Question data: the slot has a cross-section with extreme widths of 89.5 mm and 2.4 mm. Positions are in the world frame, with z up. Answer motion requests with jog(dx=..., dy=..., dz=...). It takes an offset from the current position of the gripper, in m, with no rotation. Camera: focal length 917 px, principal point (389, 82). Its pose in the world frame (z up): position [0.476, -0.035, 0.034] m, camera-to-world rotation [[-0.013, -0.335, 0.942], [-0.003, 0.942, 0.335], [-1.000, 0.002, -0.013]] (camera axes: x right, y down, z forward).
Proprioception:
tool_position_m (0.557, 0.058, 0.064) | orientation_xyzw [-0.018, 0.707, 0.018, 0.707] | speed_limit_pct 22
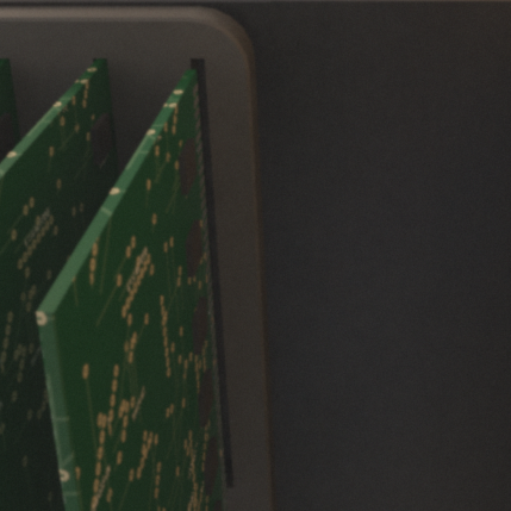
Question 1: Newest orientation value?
[-0.018, 0.707, 0.018, 0.707]

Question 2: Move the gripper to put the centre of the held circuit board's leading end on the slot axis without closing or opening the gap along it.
jog(dx=0.000, dy=0.000, dz=0.000)
